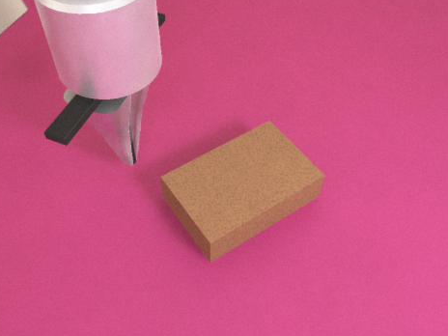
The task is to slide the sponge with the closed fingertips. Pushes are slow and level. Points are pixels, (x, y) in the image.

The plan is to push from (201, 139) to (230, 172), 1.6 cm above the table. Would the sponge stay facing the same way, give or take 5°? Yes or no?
Yes
